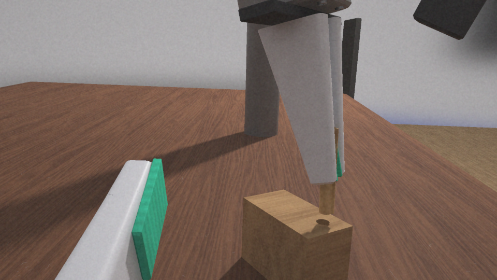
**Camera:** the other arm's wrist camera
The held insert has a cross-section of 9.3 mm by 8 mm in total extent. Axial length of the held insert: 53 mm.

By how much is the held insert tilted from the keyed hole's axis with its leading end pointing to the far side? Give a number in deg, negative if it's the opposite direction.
+1.5
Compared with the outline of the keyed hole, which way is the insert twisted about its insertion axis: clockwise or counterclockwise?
It's twisted counterclockwise.
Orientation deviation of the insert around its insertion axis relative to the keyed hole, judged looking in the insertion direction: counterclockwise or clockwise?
counterclockwise
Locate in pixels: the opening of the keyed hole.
(322, 221)
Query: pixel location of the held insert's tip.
(325, 212)
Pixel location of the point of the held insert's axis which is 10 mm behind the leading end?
(326, 196)
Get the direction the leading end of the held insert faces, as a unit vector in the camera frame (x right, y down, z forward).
[0.00, 0.97, 0.26]
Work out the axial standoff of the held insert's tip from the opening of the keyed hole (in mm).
7
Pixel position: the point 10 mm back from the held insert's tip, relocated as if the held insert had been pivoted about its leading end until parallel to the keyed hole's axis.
(326, 196)
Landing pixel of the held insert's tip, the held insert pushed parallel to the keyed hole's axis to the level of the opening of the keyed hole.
(324, 222)
